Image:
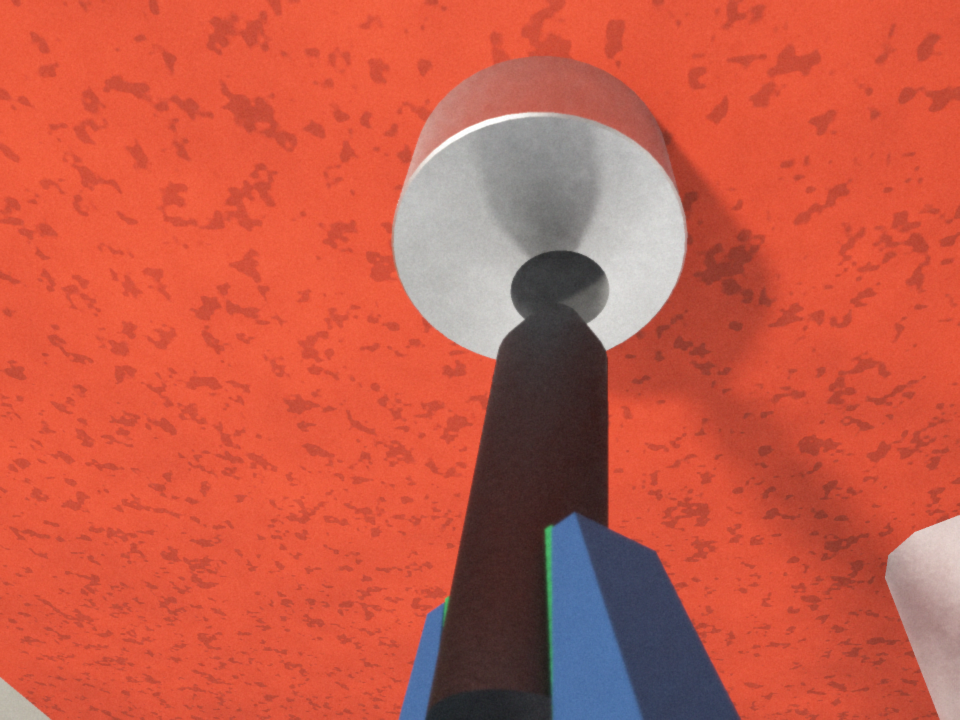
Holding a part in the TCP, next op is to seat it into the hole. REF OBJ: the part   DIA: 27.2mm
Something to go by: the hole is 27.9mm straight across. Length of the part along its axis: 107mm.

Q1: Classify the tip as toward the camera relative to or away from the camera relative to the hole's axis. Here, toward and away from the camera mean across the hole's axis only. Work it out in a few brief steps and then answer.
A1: Tip at (555, 325), hole at (559, 292)
Gap along the axis ≈ 17.6 mm
Pushed straight in, it lands at (555, 286)
Its miss has a component of 5.7 px toward the camera
Scale that way ≈ 2.9 px/mm
Offset = 5.7 / 2.9 = 2.0 mm
Answer: Toward

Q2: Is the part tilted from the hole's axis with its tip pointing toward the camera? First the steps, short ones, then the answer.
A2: Tip at (555, 325)
50 mm back along its center line: (542, 461)
If it were straight, that would be at (557, 472)
The difference has a component of 10.1 px toward the camera
At about 3.13 px/mm, that's 10.1 / 3.13 = 3.2 mm
Its rear end leans asin(3.2 / 50) = 4° that way, so its tip points away from the camera
Answer: No

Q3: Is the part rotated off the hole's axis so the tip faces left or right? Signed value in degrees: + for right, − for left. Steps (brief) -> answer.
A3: Tip at (555, 325)
50 mm back along its center line: (542, 461)
If it were straight, that would be at (557, 472)
The difference has a component of 14.5 px left
At about 4.78 px/mm, that's 14.5 / 4.78 = 3.0 mm
Its rear end leans asin(3.0 / 50) = 3° that way, so its tip points right
Answer: 3

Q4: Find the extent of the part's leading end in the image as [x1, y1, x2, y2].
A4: [529, 303, 582, 346]

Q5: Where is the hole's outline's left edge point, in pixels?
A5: (510, 293)

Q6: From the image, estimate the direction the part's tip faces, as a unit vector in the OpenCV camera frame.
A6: [0.14, -0.61, 0.78]
